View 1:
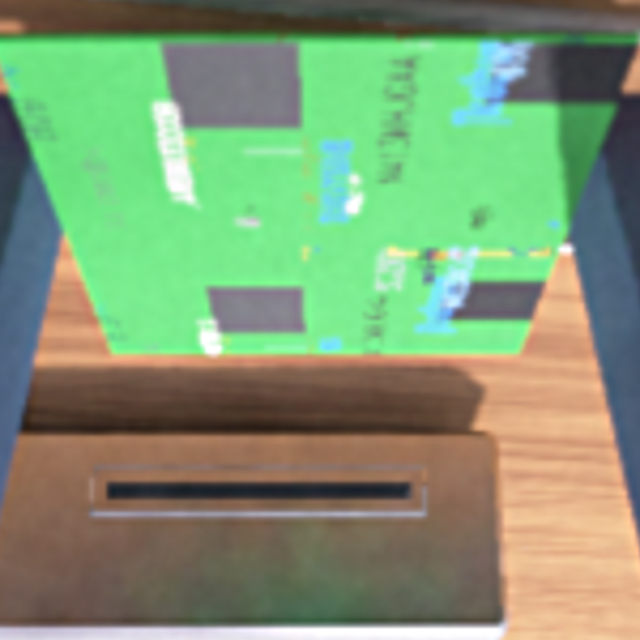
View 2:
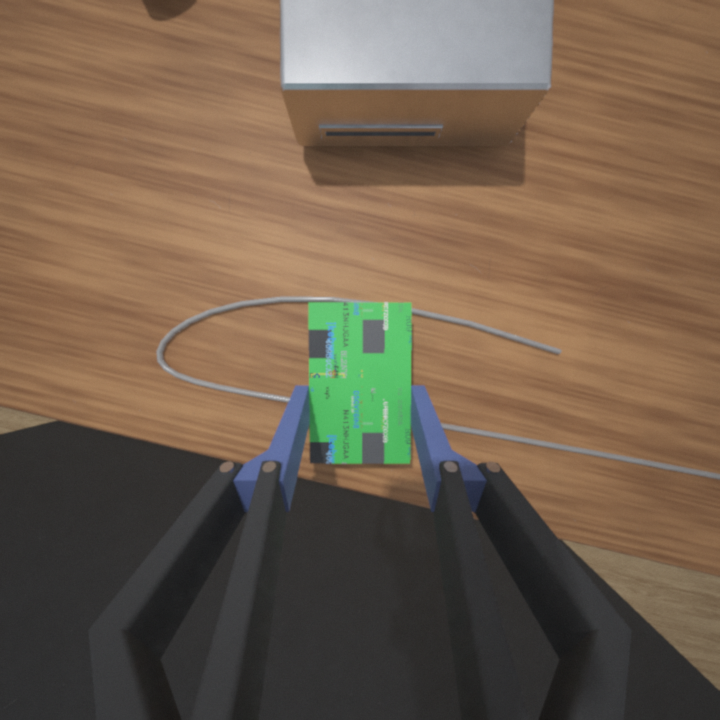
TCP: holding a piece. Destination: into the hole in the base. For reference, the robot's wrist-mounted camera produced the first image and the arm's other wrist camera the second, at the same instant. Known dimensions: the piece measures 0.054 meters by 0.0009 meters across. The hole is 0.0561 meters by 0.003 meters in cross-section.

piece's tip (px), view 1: [315, 352]
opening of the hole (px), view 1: [258, 490]
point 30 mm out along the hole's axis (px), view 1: [252, 449]
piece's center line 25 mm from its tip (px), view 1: [315, 287]
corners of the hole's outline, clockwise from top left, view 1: [106, 481], [410, 481], [411, 498], [105, 498]
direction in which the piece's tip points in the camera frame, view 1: [0.00, 0.54, 0.84]
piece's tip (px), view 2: [359, 302]
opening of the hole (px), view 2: [380, 133]
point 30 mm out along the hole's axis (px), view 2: [380, 194]
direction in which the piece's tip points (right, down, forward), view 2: [0.00, -1.00, -0.05]
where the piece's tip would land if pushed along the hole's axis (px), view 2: [359, 132]
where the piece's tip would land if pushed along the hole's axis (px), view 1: [315, 494]

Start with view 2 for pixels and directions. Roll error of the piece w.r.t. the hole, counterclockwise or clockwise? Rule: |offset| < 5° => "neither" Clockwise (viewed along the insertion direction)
neither

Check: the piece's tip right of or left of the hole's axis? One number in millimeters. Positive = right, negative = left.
-10.4

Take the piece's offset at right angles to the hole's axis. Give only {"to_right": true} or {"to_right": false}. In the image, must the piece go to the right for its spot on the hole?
{"to_right": true}

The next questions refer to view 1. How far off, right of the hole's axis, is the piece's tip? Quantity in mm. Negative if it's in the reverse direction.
10.5
